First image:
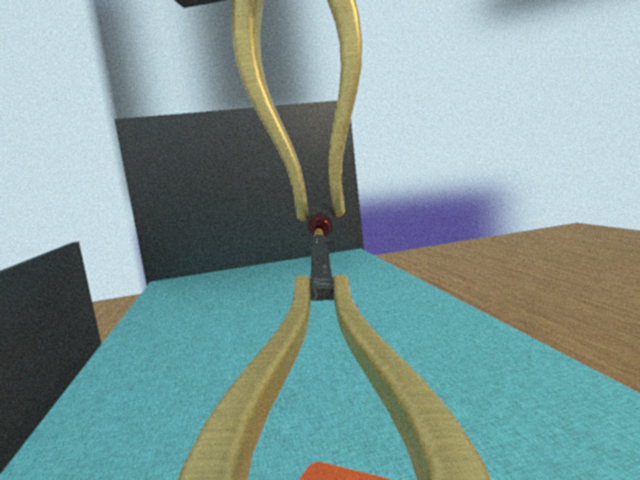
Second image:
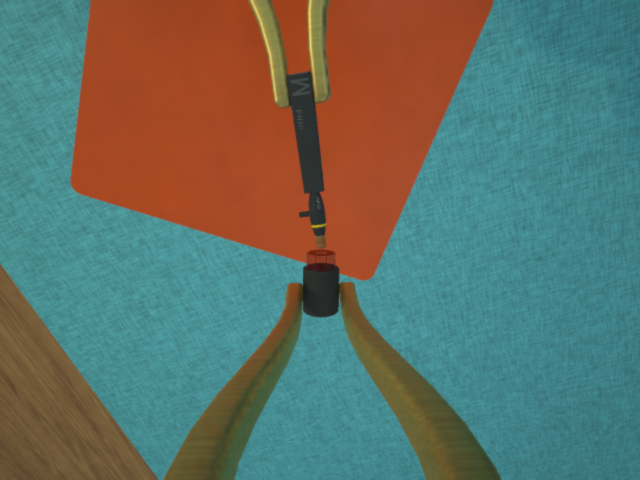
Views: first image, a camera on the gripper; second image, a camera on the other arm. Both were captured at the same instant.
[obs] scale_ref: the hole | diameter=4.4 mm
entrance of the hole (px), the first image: (318, 228)
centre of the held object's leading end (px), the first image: (318, 232)
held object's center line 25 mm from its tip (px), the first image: (319, 251)
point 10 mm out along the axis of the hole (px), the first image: (316, 235)
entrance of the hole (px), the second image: (321, 252)
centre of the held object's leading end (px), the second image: (321, 247)
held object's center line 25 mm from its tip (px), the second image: (313, 183)
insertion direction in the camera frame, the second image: [-0.01, 0.98, 0.21]
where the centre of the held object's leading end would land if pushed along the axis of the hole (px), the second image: (321, 252)
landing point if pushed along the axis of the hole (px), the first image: (319, 230)

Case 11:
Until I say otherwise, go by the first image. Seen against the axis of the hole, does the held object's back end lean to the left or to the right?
right

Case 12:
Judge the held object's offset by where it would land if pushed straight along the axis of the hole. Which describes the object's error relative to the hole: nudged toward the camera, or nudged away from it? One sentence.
It's nudged away from the camera.

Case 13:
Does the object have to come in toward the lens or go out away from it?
in
